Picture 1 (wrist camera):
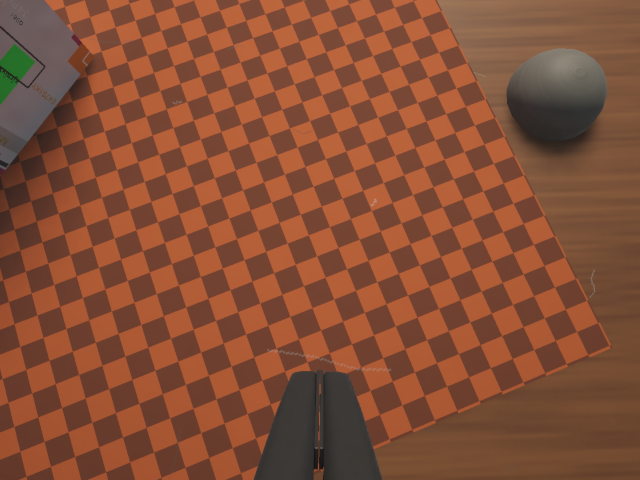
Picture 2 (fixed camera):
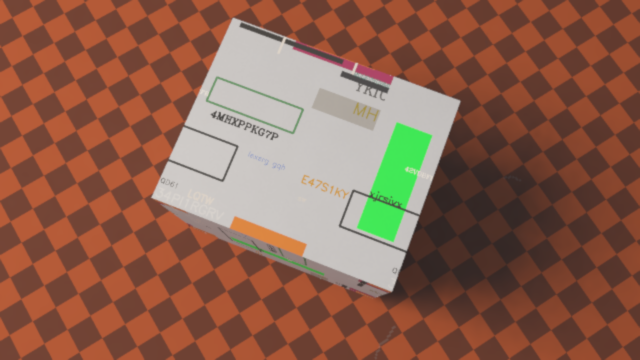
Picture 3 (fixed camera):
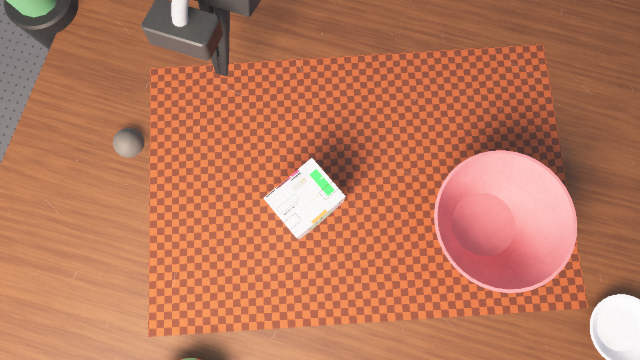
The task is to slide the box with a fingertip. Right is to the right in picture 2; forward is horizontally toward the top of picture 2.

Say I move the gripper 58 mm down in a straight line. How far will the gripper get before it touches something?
About 50 mm
